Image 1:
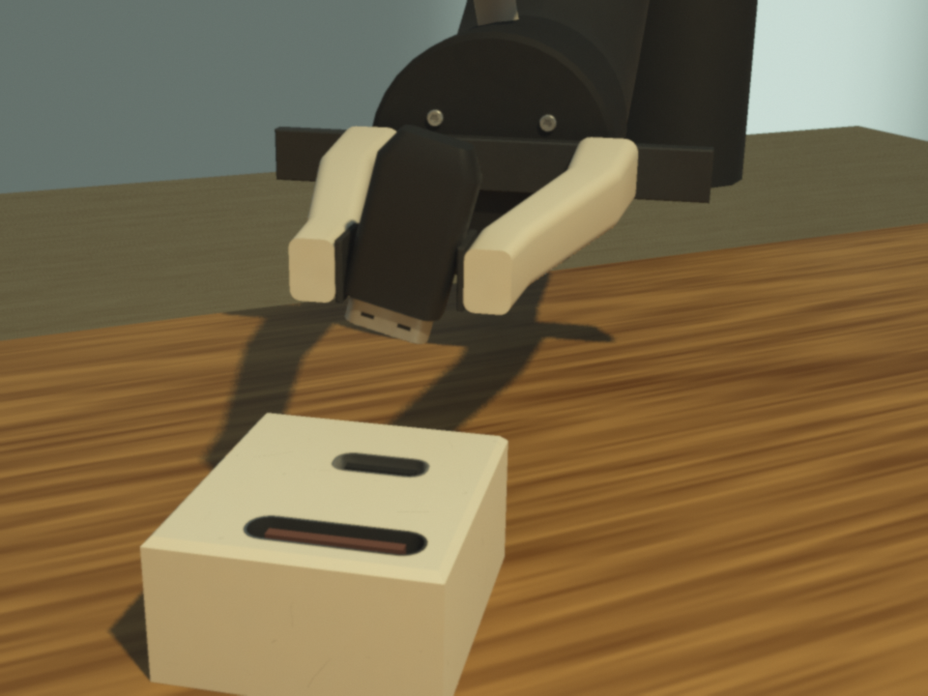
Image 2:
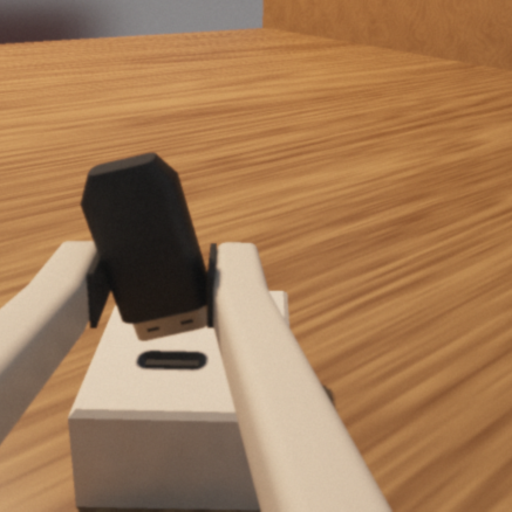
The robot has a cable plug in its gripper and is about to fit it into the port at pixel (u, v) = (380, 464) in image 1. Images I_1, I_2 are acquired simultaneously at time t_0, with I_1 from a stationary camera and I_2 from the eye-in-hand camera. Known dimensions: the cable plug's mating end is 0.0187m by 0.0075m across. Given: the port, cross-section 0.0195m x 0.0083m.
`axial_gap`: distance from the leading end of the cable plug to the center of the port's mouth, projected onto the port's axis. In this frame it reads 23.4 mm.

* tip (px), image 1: [386, 328]
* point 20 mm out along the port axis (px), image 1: [380, 375]
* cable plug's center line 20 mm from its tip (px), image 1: [409, 243]
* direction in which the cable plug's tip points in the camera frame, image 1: [-0.26, 0.90, 0.36]
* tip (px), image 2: [175, 327]
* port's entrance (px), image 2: [172, 360]
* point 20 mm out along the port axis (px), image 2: [170, 298]
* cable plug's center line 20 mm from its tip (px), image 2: [151, 255]
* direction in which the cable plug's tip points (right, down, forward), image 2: [0.22, 0.92, 0.33]
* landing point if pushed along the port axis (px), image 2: [176, 406]
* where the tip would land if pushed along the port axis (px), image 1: [386, 428]
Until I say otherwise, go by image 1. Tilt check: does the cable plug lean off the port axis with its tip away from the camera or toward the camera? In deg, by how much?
3° away
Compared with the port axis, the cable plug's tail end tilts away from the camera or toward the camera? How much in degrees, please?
3° toward
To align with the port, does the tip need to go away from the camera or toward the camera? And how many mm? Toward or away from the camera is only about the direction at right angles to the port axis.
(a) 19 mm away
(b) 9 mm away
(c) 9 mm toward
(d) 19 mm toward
d
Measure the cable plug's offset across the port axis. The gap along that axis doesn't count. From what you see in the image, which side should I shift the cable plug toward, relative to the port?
The left
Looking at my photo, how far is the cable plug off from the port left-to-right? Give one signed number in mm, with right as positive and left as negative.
+1 mm
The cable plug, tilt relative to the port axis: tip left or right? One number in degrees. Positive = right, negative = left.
-14
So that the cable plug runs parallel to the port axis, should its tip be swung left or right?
right
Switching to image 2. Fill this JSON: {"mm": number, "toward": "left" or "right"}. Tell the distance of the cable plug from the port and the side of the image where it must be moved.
{"mm": 1, "toward": "left"}
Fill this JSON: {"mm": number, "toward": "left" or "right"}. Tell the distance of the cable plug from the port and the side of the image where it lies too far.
{"mm": 1, "toward": "right"}
